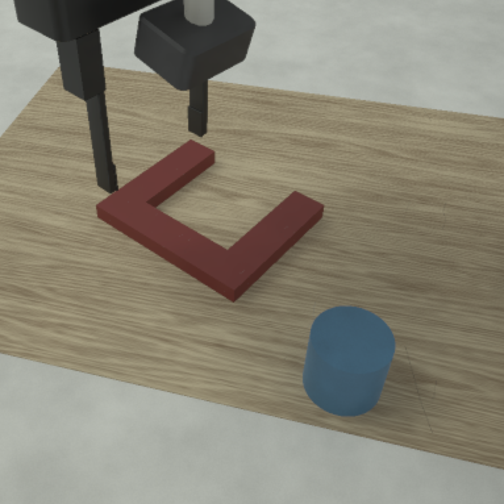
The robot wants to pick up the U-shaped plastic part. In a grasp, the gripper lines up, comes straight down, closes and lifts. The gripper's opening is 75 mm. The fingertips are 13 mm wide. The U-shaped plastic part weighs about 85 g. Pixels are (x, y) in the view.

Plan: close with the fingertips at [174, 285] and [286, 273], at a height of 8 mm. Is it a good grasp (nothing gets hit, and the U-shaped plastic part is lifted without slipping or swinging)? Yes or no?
No
